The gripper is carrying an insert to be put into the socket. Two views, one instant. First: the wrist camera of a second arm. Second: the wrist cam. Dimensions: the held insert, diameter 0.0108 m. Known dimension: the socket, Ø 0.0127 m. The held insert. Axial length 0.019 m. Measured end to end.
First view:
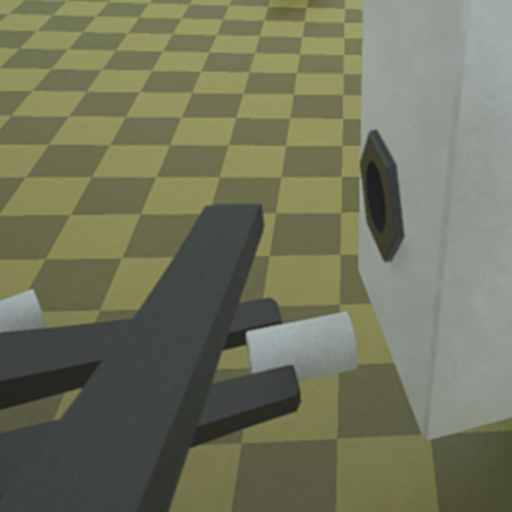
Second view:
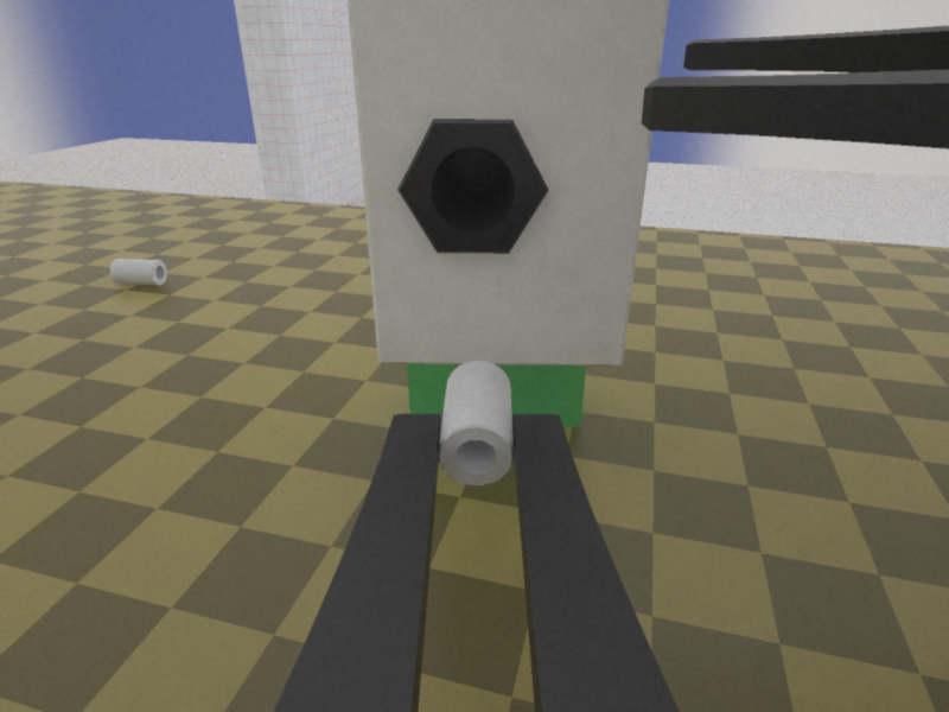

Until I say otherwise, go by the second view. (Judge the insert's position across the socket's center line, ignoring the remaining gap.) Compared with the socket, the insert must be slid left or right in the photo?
Left
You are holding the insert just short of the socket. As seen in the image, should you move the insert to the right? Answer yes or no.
No
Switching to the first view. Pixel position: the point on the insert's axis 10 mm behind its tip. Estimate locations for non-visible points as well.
(298, 351)
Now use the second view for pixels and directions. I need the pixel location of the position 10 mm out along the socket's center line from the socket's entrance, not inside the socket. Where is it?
(470, 207)
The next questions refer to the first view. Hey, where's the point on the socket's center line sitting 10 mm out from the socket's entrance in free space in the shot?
(318, 205)
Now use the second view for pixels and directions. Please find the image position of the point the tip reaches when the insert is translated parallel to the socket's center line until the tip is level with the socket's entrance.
(479, 375)
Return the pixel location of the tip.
(478, 388)
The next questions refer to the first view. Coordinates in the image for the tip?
(350, 340)
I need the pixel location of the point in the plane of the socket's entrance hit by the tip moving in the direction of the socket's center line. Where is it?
(372, 335)
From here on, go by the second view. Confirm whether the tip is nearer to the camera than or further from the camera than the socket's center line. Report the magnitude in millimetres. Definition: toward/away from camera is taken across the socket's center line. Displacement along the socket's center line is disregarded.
32.1 mm further
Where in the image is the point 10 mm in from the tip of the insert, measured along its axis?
(477, 422)
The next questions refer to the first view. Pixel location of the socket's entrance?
(375, 196)
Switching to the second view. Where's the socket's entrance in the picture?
(472, 190)
